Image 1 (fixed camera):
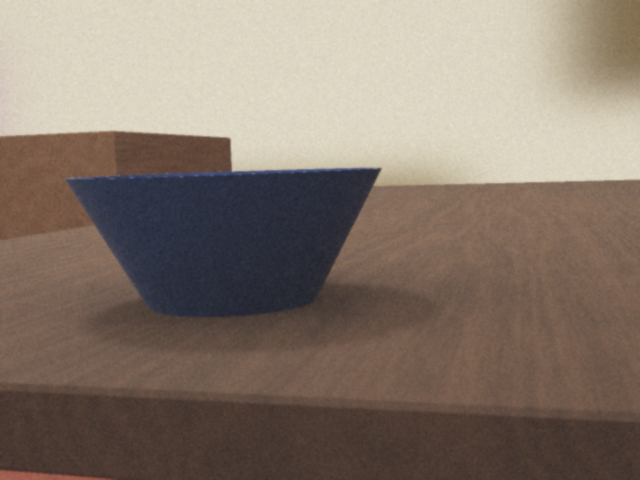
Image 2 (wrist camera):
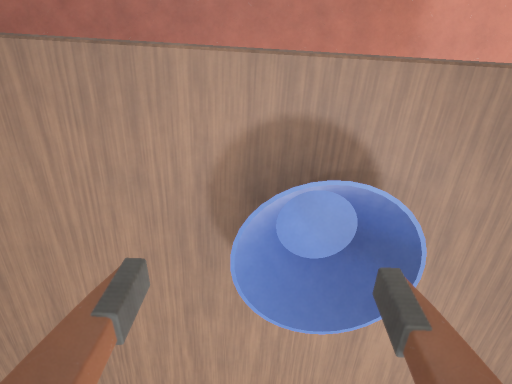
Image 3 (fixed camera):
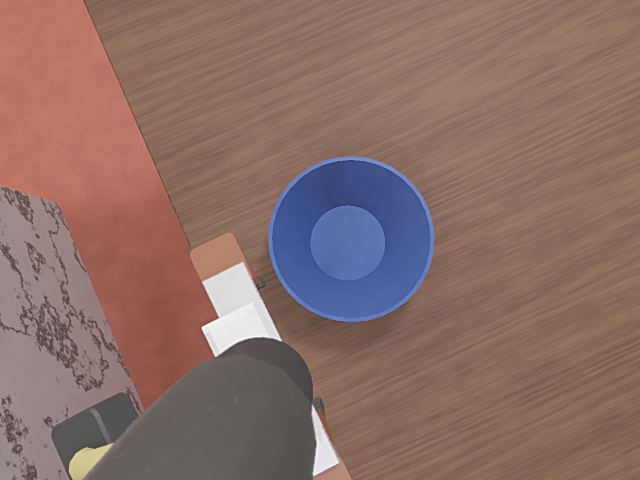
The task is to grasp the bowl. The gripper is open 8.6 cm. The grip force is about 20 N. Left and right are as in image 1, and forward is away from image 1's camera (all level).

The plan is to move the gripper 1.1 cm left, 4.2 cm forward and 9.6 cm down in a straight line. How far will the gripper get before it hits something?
All the way
